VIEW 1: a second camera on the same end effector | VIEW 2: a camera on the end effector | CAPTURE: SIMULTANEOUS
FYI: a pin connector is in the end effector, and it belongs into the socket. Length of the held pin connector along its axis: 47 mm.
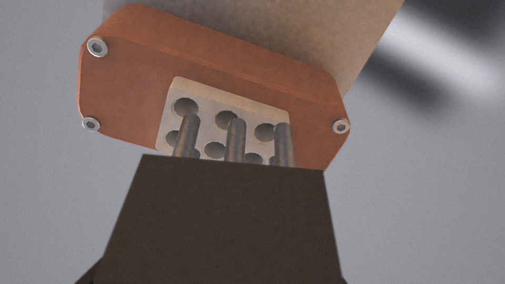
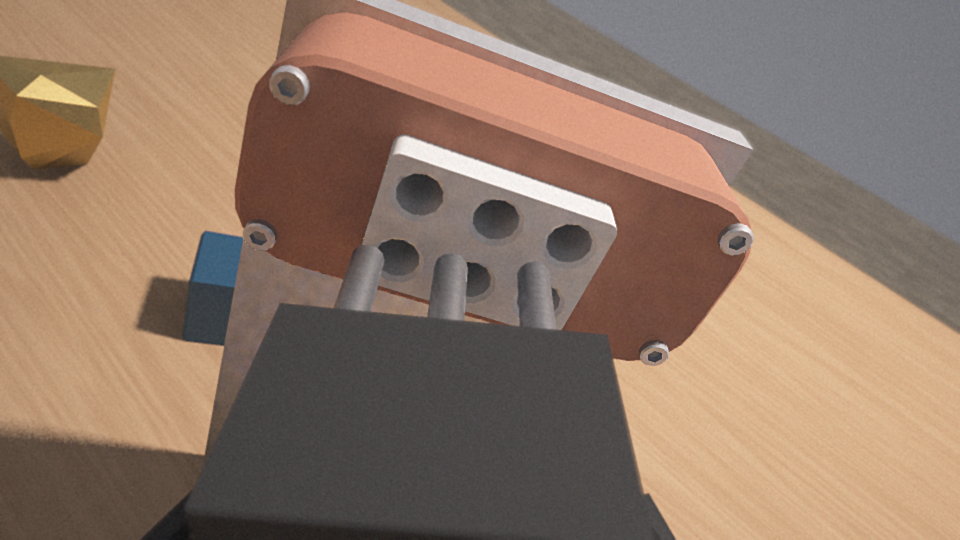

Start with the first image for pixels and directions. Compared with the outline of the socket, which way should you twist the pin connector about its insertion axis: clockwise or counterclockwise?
Twist it clockwise.

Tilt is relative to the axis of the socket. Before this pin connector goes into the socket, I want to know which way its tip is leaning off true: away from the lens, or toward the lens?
Toward the lens

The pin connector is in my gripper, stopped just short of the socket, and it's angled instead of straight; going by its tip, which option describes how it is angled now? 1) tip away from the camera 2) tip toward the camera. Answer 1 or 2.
2

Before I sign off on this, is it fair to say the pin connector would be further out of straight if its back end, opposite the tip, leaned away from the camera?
Yes

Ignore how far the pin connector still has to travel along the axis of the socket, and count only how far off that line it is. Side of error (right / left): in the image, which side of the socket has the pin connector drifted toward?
Right

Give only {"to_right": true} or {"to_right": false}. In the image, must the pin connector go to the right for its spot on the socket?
{"to_right": false}

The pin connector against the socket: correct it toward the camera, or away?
away
